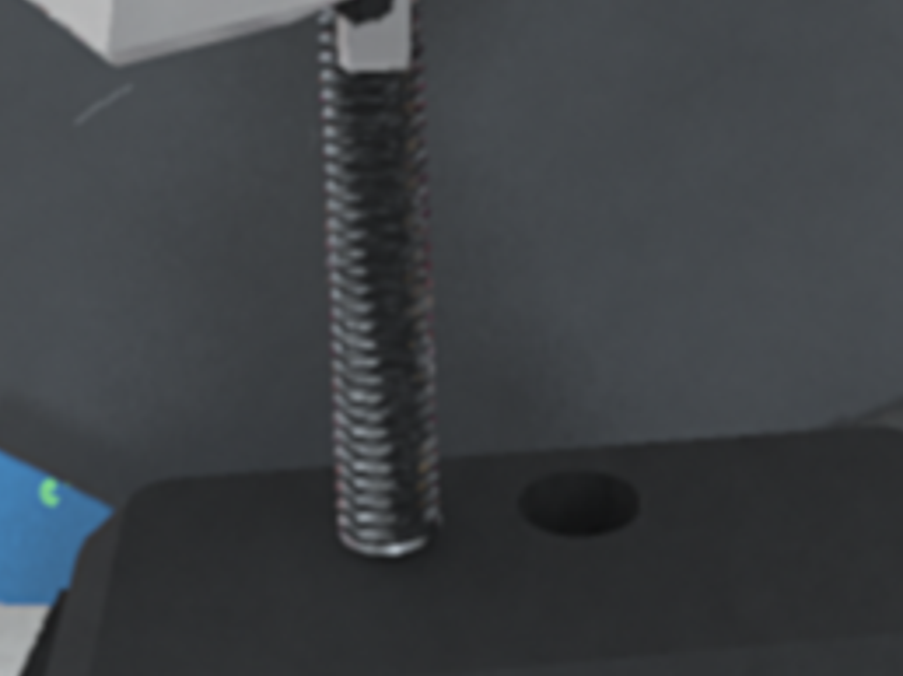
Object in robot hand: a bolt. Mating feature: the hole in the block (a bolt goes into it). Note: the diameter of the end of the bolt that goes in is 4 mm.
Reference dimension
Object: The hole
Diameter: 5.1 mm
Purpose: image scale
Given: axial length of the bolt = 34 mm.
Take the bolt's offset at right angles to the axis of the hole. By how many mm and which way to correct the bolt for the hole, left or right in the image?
7.6 mm right
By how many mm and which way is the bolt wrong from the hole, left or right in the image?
7.6 mm left
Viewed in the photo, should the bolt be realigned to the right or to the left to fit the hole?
Right
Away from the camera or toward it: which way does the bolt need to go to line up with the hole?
away
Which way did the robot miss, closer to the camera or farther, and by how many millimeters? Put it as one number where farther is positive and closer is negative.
-2.4 mm
